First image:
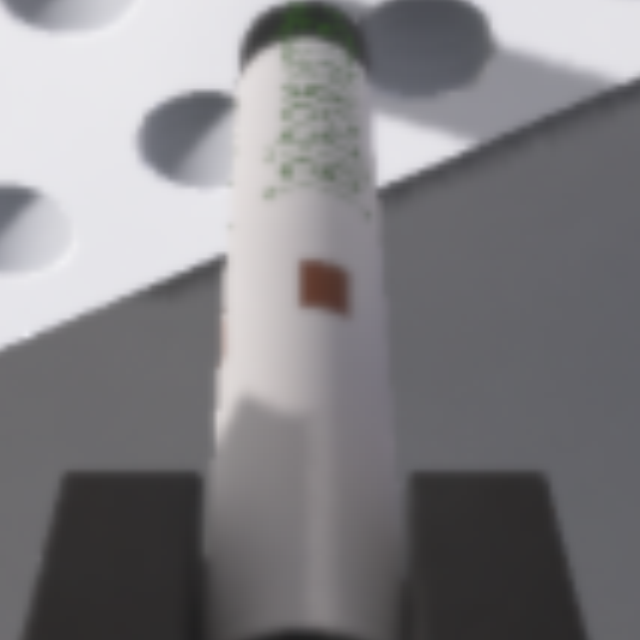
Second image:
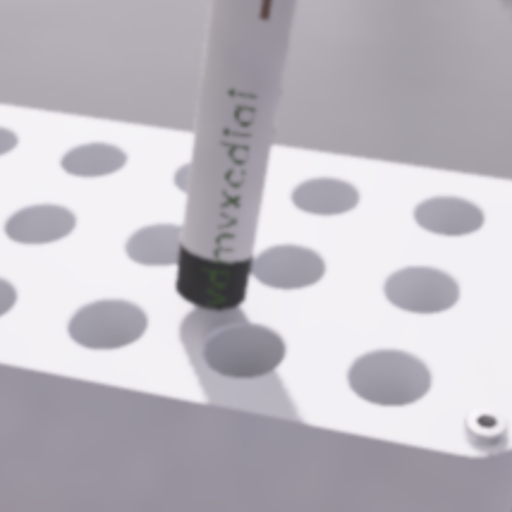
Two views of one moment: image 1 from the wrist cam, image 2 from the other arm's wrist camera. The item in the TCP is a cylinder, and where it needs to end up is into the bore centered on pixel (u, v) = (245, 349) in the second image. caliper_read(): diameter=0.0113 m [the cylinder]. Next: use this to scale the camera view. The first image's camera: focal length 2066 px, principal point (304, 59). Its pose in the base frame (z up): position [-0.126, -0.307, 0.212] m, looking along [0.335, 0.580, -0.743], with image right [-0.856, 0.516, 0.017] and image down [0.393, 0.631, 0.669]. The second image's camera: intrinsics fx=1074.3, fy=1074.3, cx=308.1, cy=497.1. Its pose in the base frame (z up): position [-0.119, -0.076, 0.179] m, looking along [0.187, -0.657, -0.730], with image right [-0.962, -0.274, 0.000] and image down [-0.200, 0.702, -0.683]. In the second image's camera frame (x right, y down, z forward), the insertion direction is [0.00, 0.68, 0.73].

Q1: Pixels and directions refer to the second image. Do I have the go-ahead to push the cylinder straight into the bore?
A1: Not yet. Tilt the cylinder's rear end 12° left and 10° to the near side, pivoting on its leading end. Shift the cylinder 0.48 cm right and 0.97 cm to the near side. Then slide it straight in.

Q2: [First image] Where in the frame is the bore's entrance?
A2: (423, 47)

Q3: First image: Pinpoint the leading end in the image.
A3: (304, 55)

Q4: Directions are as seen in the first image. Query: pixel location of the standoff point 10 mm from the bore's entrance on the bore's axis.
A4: (430, 126)

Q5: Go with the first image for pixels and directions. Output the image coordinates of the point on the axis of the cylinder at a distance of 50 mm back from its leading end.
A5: (304, 399)

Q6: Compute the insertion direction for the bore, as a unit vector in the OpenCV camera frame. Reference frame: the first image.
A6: [-0.02, -0.67, 0.74]

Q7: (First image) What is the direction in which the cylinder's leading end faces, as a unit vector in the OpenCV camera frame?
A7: [0.00, -0.44, 0.90]

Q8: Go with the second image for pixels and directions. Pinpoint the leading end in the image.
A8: (210, 295)

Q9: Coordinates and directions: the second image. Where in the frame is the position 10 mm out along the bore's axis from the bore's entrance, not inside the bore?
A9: (242, 295)

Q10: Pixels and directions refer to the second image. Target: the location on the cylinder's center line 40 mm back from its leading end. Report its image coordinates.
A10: (250, 24)

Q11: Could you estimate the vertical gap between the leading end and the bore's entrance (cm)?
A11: 0.32 cm

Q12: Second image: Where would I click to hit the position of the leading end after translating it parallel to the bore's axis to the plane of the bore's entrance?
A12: (211, 312)

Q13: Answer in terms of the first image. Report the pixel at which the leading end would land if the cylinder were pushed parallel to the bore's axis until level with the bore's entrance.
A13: (303, 30)

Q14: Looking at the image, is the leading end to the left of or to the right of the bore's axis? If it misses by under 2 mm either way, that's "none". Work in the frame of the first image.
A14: left

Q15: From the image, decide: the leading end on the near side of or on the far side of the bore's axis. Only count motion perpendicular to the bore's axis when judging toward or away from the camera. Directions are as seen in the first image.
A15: near side
